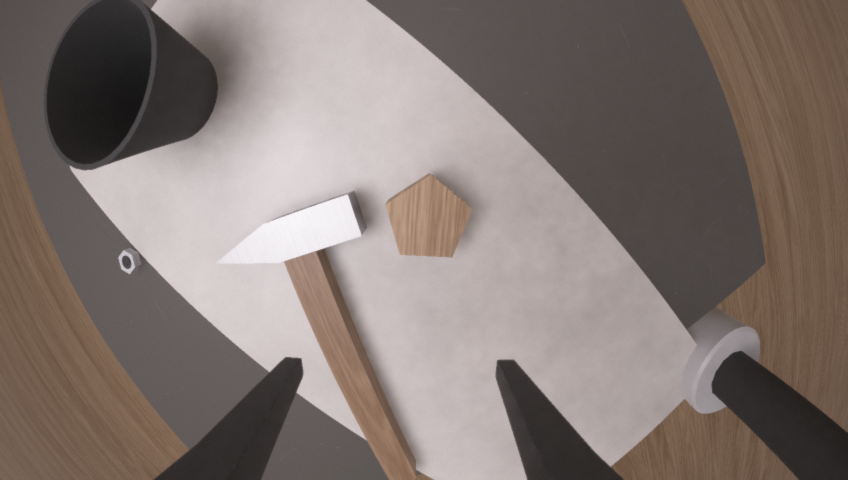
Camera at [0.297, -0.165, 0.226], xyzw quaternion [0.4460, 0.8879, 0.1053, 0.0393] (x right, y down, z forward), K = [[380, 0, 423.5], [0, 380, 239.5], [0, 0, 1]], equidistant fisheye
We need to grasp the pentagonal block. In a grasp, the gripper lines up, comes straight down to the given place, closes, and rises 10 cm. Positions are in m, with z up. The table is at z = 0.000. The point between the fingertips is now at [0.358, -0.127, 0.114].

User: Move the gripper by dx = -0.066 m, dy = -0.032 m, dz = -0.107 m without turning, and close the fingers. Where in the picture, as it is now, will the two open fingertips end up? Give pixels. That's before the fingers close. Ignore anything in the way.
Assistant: [368, 152] and [486, 154]

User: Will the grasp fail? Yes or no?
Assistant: Yes
